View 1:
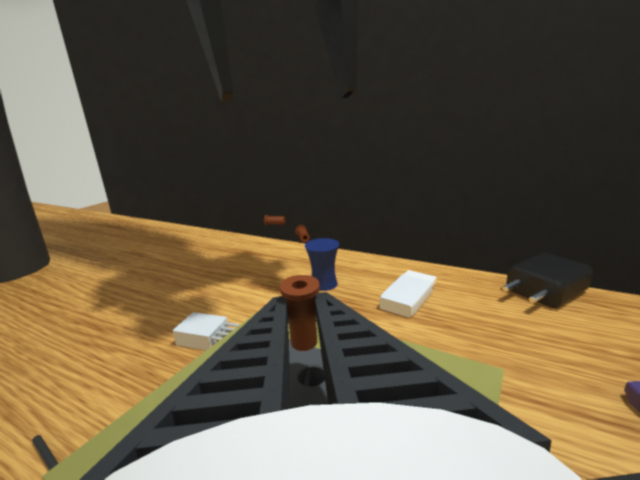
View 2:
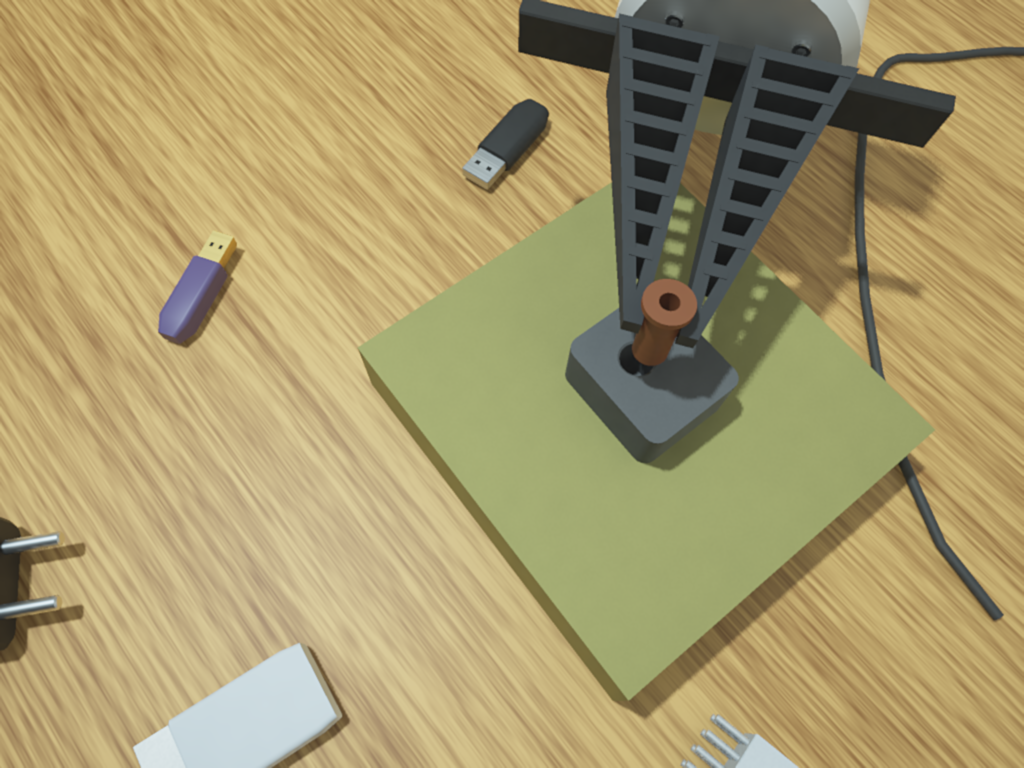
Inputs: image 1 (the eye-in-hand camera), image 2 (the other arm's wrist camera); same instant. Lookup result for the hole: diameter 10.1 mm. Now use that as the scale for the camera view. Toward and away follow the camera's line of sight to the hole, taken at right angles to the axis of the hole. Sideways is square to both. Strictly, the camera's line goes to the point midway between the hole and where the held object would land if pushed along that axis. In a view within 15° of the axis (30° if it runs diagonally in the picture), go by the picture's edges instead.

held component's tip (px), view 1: (304, 341)
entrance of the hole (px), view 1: (312, 375)
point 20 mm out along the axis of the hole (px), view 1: (308, 328)
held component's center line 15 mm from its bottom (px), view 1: (301, 306)
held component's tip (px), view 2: (650, 349)
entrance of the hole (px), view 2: (637, 358)
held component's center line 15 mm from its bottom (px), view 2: (662, 320)
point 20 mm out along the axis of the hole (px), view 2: (650, 326)
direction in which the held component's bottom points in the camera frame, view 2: [-0.03, 0.43, 0.90]
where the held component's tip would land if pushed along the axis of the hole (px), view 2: (641, 369)
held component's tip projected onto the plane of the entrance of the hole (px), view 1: (306, 370)
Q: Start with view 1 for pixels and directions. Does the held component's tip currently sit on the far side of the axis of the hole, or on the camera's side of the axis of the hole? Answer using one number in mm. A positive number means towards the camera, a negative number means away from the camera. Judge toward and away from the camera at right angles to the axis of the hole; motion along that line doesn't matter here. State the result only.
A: -2.8
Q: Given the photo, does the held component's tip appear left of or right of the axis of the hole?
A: left
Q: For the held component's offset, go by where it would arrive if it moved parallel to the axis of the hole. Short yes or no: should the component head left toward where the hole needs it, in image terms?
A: No
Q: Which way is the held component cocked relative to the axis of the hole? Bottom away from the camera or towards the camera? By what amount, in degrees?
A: 3.1 degrees away
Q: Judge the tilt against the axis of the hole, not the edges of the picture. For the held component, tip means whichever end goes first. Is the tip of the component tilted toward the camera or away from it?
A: away
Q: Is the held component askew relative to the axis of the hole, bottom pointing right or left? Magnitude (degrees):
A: 0.1 degrees left
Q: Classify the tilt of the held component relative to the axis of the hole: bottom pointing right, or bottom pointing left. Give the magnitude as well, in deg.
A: 0.1 degrees left
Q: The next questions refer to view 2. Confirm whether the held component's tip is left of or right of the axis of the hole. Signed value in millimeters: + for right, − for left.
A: 2.3
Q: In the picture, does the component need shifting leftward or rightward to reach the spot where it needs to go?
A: It needs shifting leftward.
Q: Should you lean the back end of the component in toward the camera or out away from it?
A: toward
